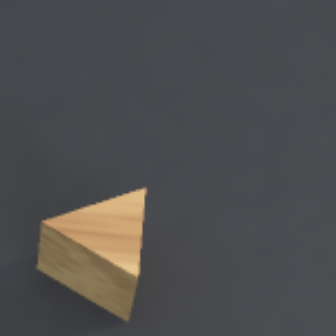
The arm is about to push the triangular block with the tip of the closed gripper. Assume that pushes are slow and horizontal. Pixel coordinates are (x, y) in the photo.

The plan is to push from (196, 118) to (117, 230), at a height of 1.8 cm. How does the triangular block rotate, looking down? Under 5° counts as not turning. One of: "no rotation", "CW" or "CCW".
CW
